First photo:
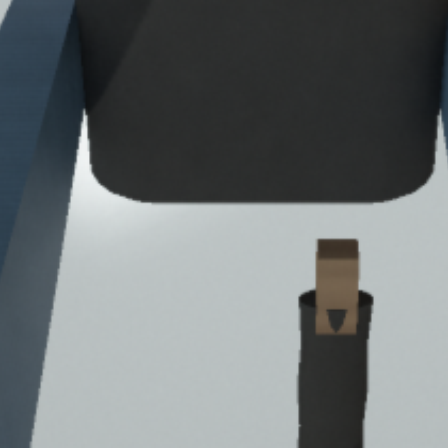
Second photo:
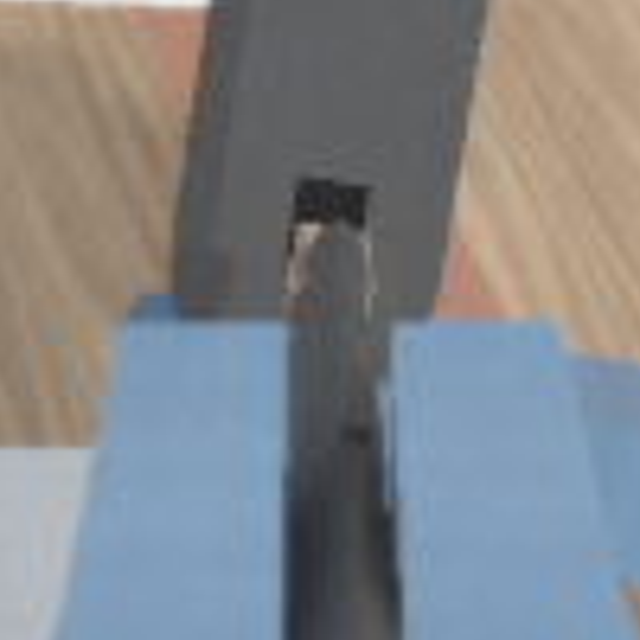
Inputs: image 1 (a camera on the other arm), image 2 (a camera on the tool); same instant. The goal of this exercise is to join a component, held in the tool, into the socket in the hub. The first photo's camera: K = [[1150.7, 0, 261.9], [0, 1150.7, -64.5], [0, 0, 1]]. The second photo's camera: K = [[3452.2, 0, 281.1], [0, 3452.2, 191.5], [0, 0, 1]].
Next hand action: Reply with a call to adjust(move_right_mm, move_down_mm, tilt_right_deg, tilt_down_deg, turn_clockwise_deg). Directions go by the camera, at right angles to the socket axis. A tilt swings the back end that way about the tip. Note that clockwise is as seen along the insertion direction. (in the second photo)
adjust(0.1, 0.1, 0, 0, 0)
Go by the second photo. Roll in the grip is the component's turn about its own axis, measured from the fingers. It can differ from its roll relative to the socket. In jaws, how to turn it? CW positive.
-10°
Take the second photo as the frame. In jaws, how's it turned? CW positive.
+10°
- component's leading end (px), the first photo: (338, 248)
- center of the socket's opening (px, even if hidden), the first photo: (341, 176)
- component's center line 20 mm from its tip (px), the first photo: (332, 405)
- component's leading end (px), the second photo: (325, 273)
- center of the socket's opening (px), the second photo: (326, 228)
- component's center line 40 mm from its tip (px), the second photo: (341, 614)
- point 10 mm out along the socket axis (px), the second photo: (329, 285)
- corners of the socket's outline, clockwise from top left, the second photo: (298, 175), (371, 186), (355, 281), (282, 270)
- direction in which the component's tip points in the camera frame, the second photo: [0.00, -0.21, 0.98]
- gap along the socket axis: 8 mm
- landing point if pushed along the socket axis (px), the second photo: (323, 227)
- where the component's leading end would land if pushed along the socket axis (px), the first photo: (340, 175)
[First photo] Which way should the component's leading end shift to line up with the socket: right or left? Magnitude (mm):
0 mm
